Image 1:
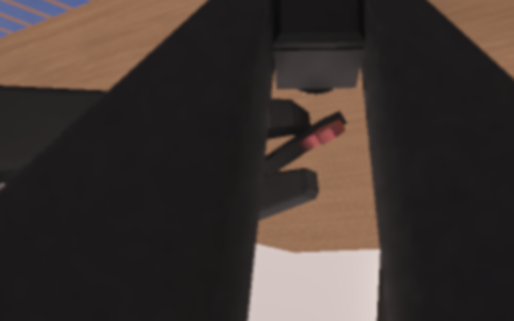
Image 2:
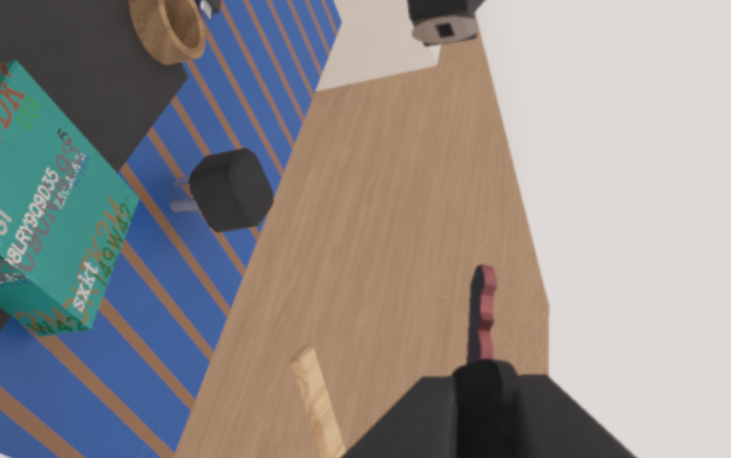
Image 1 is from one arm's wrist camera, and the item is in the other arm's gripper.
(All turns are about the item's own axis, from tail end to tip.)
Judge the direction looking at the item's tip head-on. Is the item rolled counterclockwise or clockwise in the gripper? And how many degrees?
counterclockwise, 28°

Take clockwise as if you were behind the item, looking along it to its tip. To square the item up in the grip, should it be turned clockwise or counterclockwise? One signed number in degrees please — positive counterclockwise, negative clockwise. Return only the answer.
28
